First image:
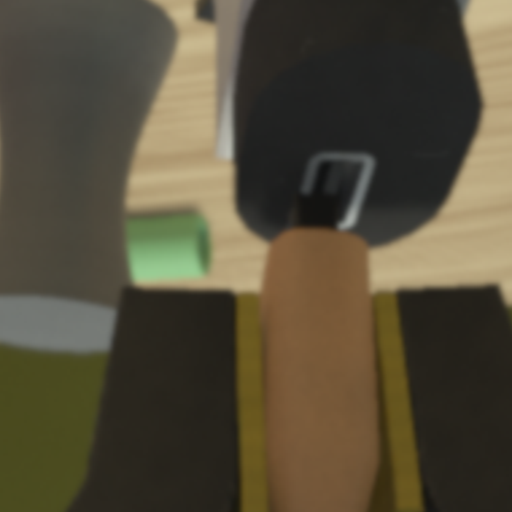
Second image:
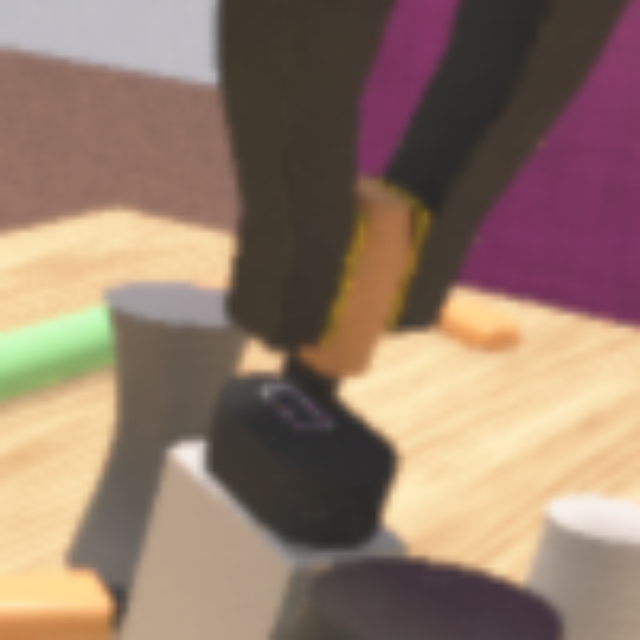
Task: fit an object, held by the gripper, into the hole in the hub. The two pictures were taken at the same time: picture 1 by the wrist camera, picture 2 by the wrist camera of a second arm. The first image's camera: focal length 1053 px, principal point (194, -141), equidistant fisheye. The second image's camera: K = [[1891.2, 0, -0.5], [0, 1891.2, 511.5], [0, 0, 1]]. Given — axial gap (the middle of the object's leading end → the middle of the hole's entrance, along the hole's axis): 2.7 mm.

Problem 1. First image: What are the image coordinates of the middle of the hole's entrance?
(332, 192)

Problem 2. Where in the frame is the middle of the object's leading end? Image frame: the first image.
(309, 222)

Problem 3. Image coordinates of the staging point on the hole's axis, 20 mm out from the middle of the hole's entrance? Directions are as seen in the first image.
(349, 374)

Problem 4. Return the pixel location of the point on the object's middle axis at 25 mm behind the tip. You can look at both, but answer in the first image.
(312, 460)

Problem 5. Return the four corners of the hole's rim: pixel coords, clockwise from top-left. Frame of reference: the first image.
(318, 158), (366, 159), (345, 224), (300, 223)

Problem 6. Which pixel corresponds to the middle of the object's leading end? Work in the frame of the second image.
(307, 387)

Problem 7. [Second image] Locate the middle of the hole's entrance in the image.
(296, 408)

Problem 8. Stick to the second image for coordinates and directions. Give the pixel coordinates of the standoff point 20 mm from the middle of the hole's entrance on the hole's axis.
(331, 293)

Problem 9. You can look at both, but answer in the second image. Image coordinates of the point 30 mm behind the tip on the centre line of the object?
(366, 209)

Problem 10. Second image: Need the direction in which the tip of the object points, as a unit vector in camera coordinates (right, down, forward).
[-0.21, 0.84, 0.50]

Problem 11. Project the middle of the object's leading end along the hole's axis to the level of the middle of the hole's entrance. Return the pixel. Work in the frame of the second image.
(302, 402)

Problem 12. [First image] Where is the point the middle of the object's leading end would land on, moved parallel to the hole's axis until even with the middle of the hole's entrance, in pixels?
(308, 199)

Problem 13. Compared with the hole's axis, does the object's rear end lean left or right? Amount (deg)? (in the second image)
Right, 1°

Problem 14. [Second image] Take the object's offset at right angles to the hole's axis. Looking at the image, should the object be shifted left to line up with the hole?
Yes

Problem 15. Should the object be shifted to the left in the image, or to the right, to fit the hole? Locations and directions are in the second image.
It should be shifted to the left.

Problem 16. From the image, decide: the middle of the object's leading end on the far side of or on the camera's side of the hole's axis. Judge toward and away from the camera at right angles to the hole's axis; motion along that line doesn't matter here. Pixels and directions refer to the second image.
Far side

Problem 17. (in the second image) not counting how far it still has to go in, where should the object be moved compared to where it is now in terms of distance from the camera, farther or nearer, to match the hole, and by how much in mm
nearer, 2.5 mm

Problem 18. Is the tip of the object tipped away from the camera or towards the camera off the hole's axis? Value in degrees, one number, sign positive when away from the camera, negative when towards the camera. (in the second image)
-2
